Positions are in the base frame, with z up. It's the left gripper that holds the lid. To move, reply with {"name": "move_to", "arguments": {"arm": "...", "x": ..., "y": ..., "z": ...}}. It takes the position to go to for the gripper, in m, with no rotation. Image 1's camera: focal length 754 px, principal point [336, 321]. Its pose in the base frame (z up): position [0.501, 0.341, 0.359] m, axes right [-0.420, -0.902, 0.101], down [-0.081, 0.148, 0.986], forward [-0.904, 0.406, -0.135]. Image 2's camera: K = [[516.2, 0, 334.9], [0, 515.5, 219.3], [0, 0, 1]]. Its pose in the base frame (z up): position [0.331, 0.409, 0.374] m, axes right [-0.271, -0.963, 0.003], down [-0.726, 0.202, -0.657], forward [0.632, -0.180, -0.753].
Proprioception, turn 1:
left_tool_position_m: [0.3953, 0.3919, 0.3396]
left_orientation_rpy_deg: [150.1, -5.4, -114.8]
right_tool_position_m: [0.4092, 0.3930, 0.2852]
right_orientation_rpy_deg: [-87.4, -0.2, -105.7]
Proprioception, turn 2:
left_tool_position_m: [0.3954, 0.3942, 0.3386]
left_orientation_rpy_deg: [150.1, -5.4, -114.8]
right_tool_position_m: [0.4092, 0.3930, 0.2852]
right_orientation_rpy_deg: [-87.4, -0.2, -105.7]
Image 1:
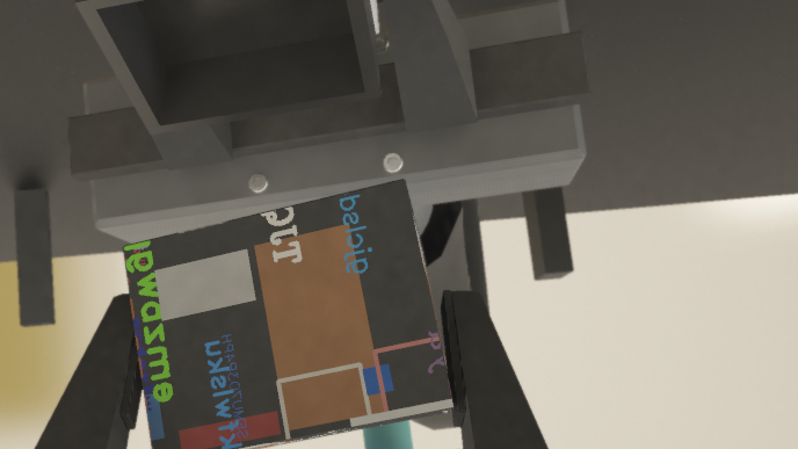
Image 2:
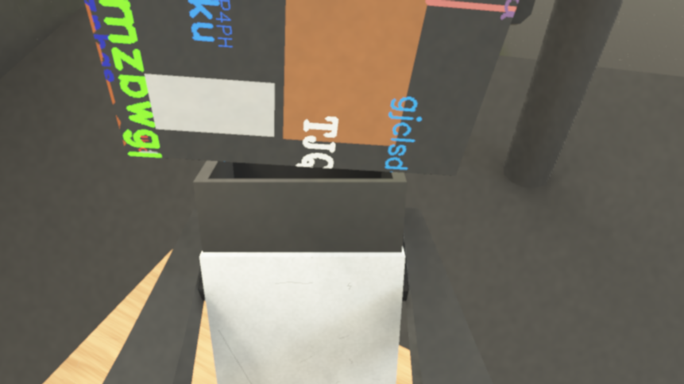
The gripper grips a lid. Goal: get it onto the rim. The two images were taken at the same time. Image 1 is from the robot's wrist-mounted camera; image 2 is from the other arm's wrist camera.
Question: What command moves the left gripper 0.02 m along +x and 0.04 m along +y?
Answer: {"name": "move_to", "arguments": {"arm": "left", "x": 0.4154, "y": 0.4342, "z": 0.3386}}
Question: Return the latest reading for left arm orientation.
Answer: [150.1, -5.4, -114.8]
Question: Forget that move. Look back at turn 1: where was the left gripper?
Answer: [0.3953, 0.3919, 0.3396]
